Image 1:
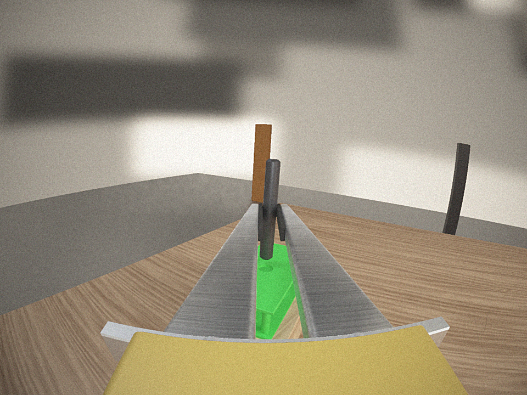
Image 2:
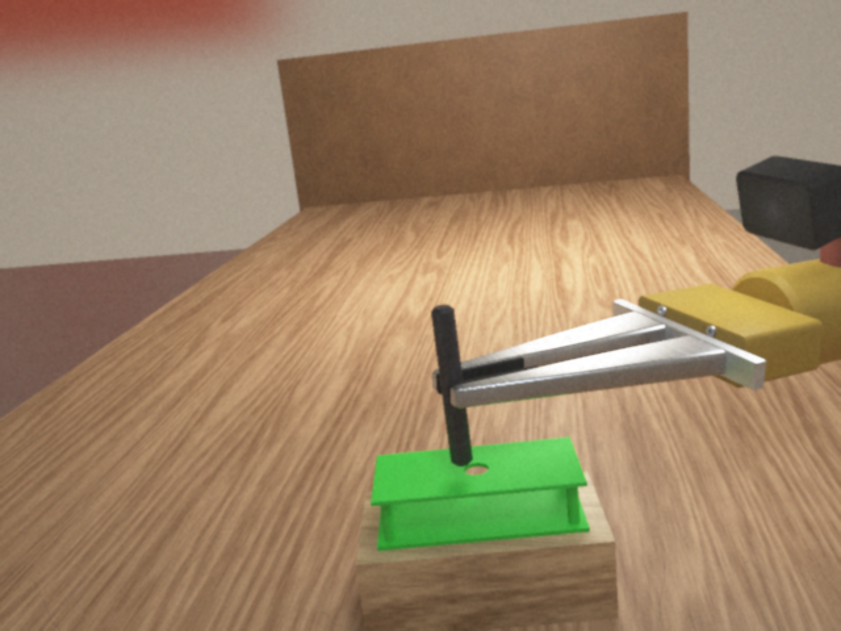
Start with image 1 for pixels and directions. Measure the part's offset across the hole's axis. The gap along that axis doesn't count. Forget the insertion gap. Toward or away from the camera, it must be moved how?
Toward the camera

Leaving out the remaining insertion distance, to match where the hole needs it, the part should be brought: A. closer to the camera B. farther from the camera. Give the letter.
A
